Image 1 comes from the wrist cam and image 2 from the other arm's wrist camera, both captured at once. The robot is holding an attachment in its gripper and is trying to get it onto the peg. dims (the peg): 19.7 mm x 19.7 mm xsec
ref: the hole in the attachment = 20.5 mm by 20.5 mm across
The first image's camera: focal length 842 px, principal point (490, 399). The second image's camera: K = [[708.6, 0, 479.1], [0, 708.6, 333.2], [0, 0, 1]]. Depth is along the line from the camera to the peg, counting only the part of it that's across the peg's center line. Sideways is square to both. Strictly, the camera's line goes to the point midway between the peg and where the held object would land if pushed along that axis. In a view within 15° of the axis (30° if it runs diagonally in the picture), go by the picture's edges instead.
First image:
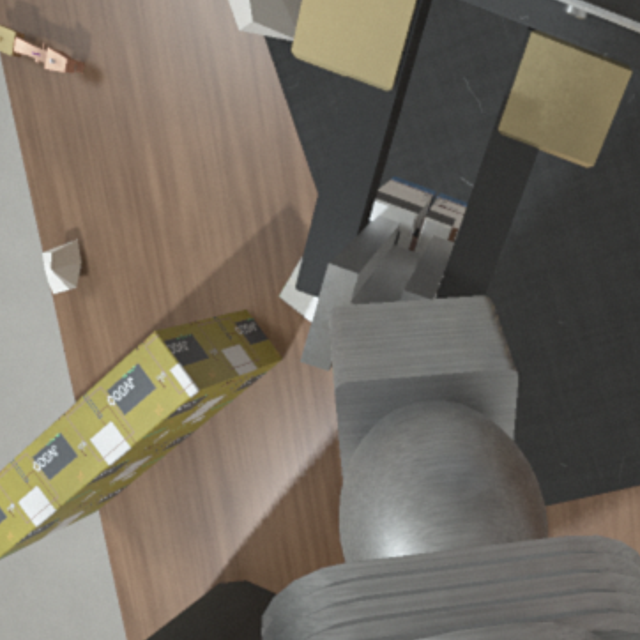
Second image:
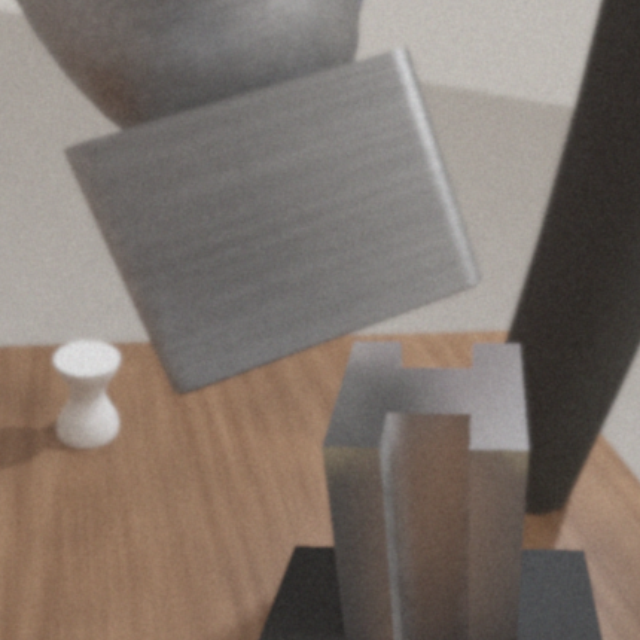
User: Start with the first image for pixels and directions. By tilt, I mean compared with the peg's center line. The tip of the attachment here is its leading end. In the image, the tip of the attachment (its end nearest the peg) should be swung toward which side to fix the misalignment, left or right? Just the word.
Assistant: right
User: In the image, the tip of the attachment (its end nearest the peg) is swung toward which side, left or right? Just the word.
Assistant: left
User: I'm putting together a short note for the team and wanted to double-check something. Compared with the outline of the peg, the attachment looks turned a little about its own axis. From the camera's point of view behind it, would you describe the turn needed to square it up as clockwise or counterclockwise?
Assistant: Clockwise
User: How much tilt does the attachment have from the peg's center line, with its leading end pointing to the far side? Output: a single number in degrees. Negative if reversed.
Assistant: -13
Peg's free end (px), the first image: (365, 331)
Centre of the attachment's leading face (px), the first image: (413, 365)
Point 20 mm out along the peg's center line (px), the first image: (344, 366)
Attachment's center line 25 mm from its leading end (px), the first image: (432, 465)
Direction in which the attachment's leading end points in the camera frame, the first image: [-0.19, -0.64, 0.74]
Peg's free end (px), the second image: (431, 389)
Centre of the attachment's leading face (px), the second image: (327, 315)
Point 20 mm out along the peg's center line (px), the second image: (427, 211)
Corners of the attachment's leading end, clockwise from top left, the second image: (206, 339), (427, 260), (489, 282), (171, 401)
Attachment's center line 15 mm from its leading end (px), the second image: (271, 169)
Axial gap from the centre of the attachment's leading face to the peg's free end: 8.9 mm
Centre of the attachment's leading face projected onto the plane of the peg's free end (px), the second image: (335, 388)
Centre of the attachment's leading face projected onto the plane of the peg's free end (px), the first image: (418, 350)
